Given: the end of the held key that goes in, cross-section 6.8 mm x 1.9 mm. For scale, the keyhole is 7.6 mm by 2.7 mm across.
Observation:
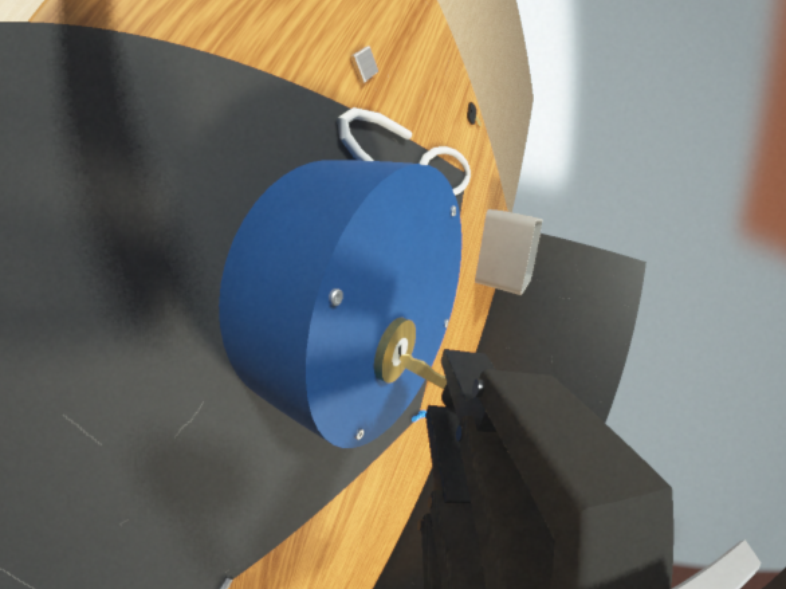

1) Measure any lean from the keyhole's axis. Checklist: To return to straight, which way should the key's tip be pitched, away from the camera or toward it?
The tip should be pitched 9.3° away from the camera.
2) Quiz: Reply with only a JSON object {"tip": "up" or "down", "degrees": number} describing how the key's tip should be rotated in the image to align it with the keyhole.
{"tip": "down", "degrees": 8.4}
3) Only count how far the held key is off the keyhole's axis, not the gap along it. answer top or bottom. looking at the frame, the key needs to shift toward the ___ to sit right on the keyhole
top
